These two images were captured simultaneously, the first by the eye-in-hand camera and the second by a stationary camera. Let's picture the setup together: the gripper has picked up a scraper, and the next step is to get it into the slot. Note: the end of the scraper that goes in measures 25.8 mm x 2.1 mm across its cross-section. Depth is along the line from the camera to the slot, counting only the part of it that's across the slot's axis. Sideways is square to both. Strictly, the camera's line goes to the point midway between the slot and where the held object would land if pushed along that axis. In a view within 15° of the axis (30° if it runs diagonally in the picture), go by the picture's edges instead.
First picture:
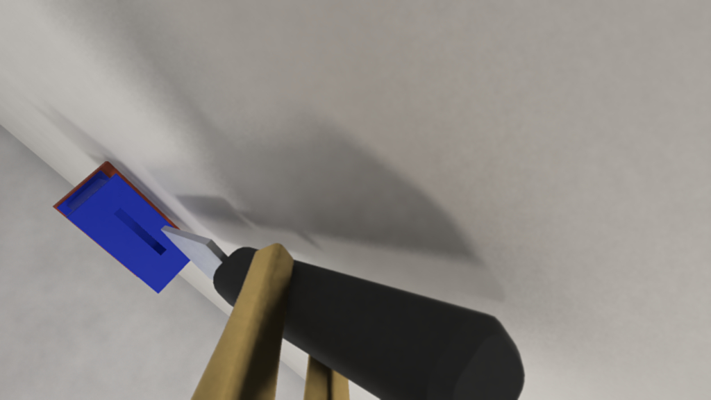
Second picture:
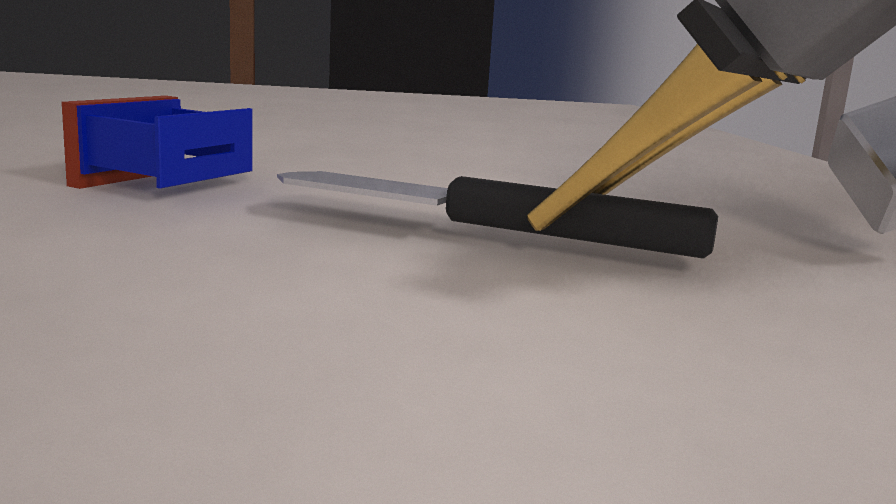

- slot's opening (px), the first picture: [141, 232]
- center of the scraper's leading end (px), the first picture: [182, 250]
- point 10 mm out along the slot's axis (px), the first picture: [146, 235]
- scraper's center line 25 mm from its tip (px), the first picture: [200, 258]
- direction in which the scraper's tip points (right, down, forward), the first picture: [-0.55, -0.02, 0.84]
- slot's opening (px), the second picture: [210, 151]
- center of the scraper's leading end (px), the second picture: [283, 174]
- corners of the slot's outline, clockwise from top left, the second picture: [184, 150], [234, 143], [234, 152], [184, 159]
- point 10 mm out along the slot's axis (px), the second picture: [230, 154]
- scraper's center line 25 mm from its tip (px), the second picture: [345, 183]
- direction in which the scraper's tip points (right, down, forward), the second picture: [-0.93, -0.15, 0.34]
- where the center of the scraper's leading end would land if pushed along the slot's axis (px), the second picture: [200, 160]
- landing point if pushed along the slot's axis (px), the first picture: [155, 235]
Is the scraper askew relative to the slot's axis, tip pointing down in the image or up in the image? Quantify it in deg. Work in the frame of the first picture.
1° down
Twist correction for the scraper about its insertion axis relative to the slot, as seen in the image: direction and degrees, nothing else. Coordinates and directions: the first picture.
counterclockwise 3°
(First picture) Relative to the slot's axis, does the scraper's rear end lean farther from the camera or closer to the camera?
closer
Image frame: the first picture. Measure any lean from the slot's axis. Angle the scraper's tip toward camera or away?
toward
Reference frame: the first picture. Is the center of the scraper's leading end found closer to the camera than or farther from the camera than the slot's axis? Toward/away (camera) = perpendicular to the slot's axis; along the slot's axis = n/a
farther
